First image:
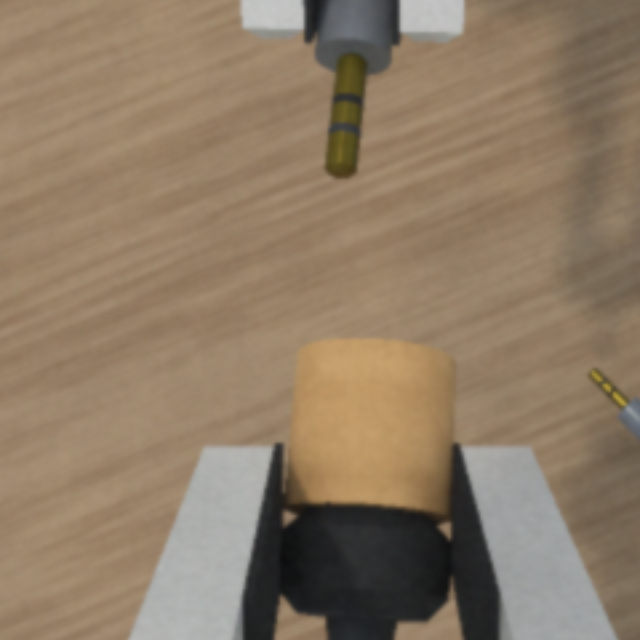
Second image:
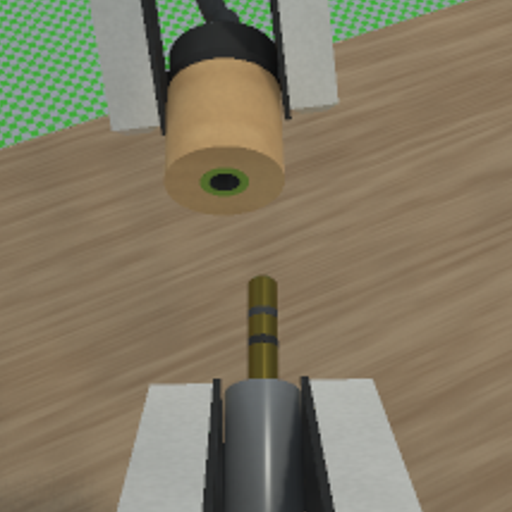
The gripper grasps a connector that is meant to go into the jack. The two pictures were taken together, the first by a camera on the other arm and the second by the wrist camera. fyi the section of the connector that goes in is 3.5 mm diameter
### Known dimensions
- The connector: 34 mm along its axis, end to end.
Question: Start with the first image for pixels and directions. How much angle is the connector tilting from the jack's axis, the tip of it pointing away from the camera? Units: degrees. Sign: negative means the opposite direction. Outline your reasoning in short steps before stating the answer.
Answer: Tip at [340, 174]
20 mm back along its center line: [357, 11]
If it were straight, that would be at [352, 9]
The difference has a component of 1.7 px away from the camera
At about 4.39 px/mm, that's 1.7 / 4.39 = 0.4 mm
Its tail end leans asin(0.4 / 20) = 1° that way, so its tip points towards the camera
=> -1

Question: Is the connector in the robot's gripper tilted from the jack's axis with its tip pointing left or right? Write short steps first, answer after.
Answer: Tip at [340, 174]
20 mm back along its center line: [357, 11]
If it were straight, that would be at [352, 9]
The difference has a component of 5.1 px right
At about 8.87 px/mm, that's 5.1 / 8.87 = 0.6 mm
Its tail end leans asin(0.6 / 20) = 2° that way, so its tip points left
=> Left

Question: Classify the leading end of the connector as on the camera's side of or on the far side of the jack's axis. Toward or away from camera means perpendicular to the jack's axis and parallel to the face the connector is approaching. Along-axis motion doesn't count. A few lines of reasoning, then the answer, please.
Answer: The first image: tip at [340, 174], jack at [376, 359]
The second image: tip at [262, 280], jack at [224, 182]
Let g be the gap along the axis, d the offset away from the first image's camera, and s the offset to the right in the first image
s ≈ -5.0 mm
In the first image it looks 18.6 mm out along the axis: 0.97 g - 0.23 d = 18.6
In the second image it looks 11.6 mm out along the axis: 0.82 g + 0.56 d + 0.07 s = 11.6
Solving: g = 18.0 mm, d = -5.0 mm
=> Camera's side

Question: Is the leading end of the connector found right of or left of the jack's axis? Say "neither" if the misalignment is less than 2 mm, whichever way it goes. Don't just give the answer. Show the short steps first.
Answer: Tip at [340, 174], jack at [376, 359]
Gap along the axis ≈ 17.9 mm
Pushed straight in, it lands at [327, 343]
Its miss has a component of 50.3 px left
Scale that way ≈ 9.99 px/mm
Offset = 50.3 / 9.99 = 5.0 mm
=> Left

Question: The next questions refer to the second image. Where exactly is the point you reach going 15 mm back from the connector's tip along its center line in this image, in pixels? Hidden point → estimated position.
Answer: [263, 403]

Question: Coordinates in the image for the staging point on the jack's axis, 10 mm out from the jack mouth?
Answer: [225, 247]

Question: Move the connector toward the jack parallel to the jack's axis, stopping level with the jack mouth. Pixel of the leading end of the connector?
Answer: [258, 157]
